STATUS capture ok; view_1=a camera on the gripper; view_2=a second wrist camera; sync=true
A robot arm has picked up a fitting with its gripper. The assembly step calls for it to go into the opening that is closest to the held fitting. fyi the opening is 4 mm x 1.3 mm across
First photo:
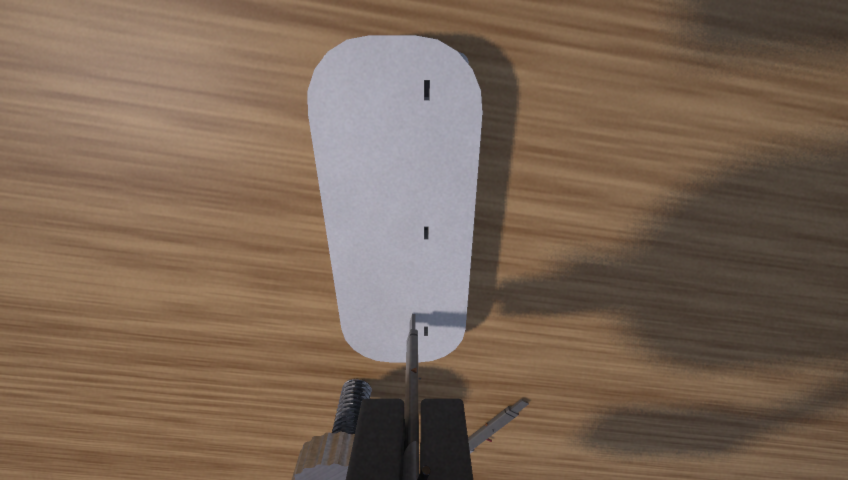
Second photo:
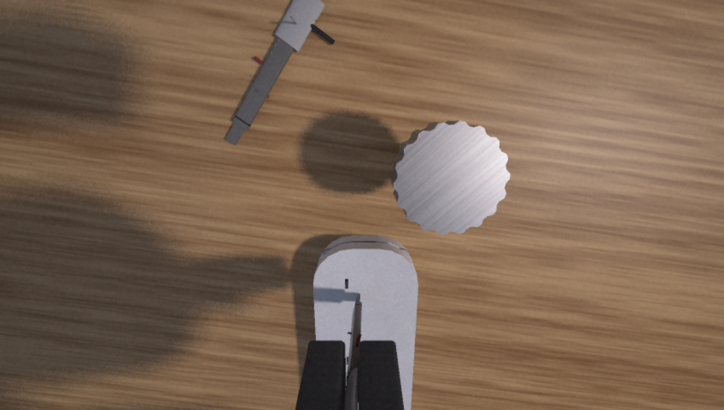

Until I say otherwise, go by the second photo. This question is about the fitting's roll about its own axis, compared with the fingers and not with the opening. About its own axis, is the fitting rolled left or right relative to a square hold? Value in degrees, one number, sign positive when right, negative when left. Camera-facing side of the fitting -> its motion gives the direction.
13
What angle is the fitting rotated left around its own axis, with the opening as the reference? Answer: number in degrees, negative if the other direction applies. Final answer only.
-13
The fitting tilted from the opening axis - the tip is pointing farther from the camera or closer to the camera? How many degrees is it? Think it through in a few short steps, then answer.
Tip at (357, 297)
30 mm back along its center line: (354, 356)
If it were straight, that would be at (356, 361)
The difference has a component of 4.6 px closer to the camera
At about 2.98 px/mm, that's 4.6 / 2.98 = 1.5 mm
Its tail end leans asin(1.5 / 30) = 3° that way, so its tip points farther from the camera
Answer: 3° farther
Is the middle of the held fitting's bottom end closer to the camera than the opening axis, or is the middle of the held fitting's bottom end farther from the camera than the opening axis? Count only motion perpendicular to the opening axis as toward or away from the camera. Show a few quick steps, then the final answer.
The second photo: tip at (357, 297), opening at (346, 283)
The first photo: tip at (412, 317), opening at (425, 331)
Let g be the gap along the axis, d the offset away from the second photo's camera, and s the offset to the right in the second photo
s ≈ 4.5 mm
In the second photo it looks 4.6 mm out along the axis: 0.52 g + 0.85 d - 0.03 s = 4.6
In the first photo it looks -3.9 mm out along the axis: 0.69 g - 0.72 d - 0.05 s = -3.9
Solving: g = 0.3 mm, d = 5.4 mm
Answer: Farther
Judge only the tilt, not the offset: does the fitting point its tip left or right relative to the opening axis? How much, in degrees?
1° right
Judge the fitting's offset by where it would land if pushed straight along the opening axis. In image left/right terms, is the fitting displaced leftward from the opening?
No
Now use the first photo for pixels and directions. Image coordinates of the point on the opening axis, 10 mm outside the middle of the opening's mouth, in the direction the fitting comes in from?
(426, 356)
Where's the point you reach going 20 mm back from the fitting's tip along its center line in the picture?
(411, 374)
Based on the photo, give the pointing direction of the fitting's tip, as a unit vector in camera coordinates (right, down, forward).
[-0.02, -0.53, 0.85]
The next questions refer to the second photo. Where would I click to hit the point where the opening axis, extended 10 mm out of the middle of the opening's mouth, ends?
(345, 299)
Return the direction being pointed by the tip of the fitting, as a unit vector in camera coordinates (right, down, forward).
[0.02, -0.23, 0.97]
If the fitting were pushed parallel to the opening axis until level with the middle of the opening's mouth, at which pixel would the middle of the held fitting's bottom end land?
(357, 297)
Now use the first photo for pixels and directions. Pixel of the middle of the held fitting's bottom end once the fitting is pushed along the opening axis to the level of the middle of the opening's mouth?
(412, 317)
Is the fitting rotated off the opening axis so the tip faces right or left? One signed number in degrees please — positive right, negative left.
-1
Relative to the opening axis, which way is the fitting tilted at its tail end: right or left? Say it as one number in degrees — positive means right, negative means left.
1
